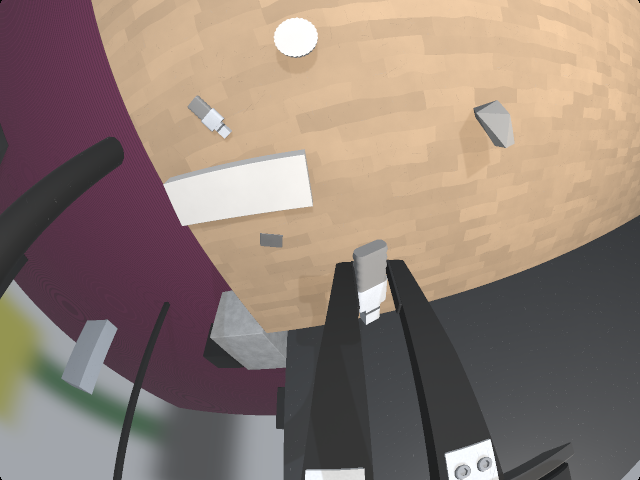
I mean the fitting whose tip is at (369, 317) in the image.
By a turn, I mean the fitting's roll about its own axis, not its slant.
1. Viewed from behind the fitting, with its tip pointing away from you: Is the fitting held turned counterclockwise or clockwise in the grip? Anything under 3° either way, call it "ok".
Counterclockwise
